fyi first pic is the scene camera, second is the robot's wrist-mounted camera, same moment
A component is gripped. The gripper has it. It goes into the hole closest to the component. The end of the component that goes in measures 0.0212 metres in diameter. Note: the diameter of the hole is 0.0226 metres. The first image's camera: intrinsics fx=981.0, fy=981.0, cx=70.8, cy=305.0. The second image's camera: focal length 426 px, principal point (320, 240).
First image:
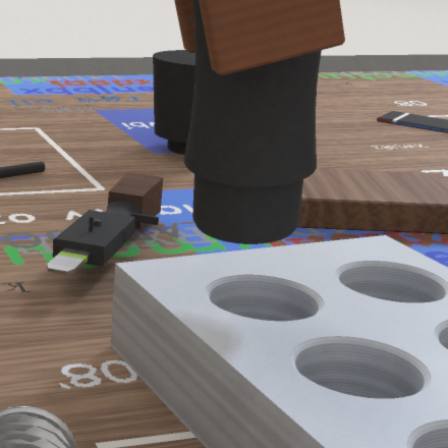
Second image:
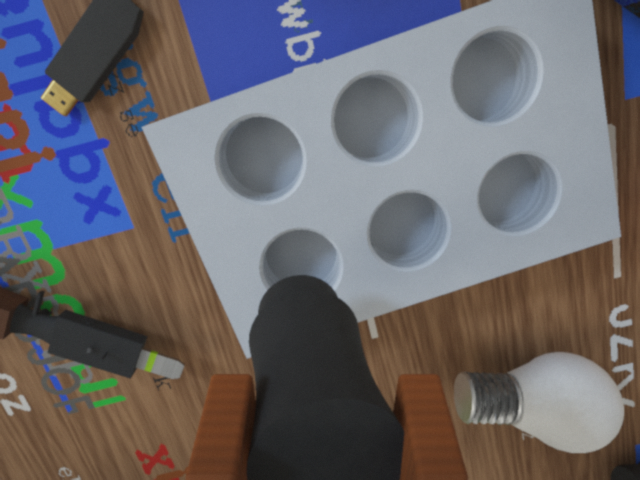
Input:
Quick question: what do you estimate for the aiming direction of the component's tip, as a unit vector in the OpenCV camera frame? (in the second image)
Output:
[-0.14, -0.36, 0.92]

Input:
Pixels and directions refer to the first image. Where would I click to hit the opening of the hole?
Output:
(264, 296)

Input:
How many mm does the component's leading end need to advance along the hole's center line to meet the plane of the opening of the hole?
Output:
16 mm

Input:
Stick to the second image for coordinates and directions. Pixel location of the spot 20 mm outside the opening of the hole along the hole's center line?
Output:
(302, 297)

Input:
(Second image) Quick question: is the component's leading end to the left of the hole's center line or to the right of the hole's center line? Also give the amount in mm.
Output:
Left, 1 mm

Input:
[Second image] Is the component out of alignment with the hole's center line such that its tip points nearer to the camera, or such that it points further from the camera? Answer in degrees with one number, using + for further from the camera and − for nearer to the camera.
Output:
-4

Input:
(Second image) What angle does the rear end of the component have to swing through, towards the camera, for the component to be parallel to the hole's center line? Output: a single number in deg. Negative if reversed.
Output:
4

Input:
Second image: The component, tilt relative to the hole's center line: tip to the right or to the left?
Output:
Left

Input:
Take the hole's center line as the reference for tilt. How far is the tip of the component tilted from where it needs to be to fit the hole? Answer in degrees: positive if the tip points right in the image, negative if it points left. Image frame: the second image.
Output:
-6°

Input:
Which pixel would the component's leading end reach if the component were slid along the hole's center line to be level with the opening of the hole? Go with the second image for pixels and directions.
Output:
(299, 285)

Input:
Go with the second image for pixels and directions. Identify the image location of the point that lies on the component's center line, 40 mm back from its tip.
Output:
(322, 428)

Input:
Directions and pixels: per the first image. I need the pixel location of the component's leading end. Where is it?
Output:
(245, 222)

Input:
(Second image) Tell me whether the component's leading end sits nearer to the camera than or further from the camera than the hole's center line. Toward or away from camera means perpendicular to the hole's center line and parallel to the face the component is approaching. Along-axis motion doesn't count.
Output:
Further

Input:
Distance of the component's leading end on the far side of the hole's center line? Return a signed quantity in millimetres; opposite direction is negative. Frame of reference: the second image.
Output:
6

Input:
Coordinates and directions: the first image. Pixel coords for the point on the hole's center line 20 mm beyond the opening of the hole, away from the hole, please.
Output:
(276, 204)

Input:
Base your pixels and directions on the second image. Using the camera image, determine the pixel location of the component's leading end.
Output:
(299, 310)

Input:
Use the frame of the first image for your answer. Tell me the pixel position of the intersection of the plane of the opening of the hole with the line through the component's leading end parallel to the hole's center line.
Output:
(236, 294)

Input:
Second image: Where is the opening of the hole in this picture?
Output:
(301, 268)

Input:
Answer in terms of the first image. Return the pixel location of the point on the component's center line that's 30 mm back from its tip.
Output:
(255, 76)
